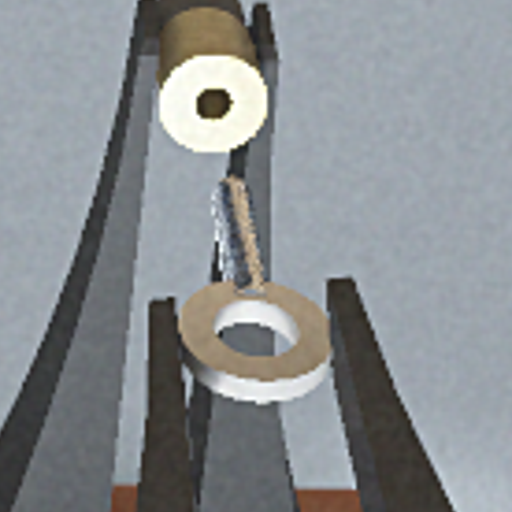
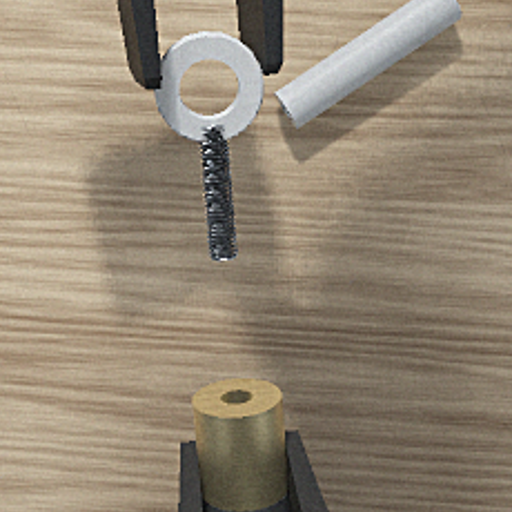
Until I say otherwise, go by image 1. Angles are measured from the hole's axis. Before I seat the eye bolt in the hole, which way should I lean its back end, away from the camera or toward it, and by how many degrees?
Toward the camera, by 4 degrees.
